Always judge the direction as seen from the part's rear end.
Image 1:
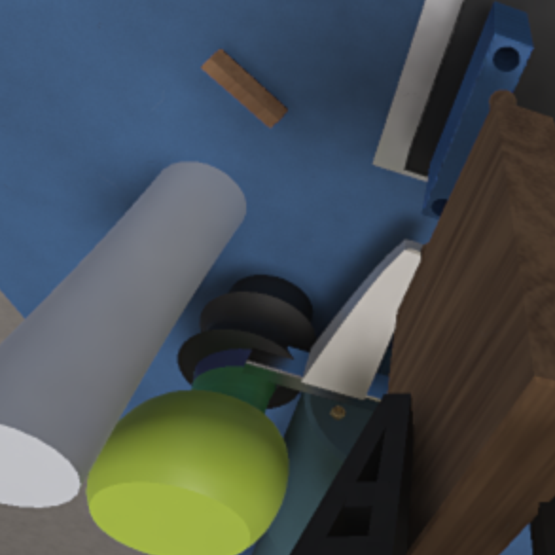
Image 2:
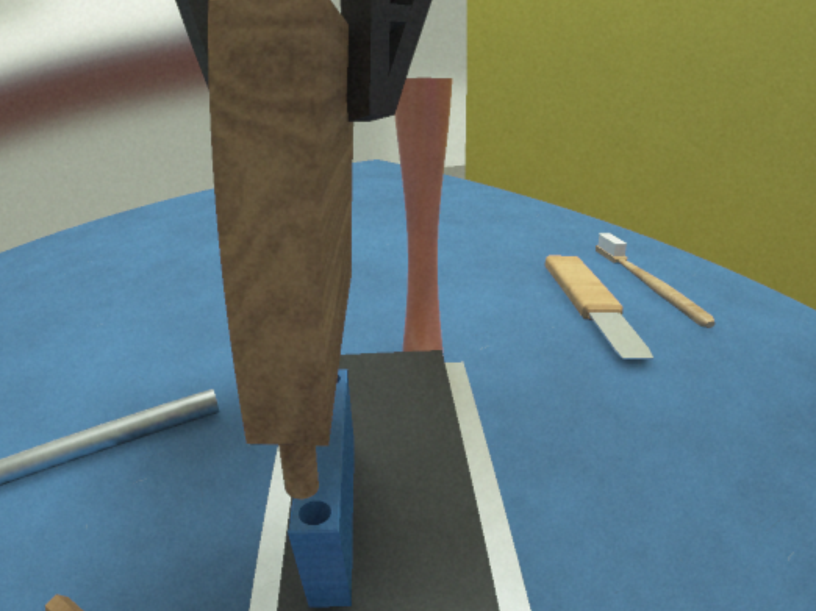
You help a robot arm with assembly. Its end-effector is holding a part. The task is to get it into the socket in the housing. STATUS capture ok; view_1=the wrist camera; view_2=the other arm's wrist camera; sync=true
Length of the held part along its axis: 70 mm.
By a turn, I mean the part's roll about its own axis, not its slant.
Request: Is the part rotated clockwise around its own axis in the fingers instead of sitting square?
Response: Yes
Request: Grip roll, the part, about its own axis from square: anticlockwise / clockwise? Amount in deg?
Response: 22° clockwise
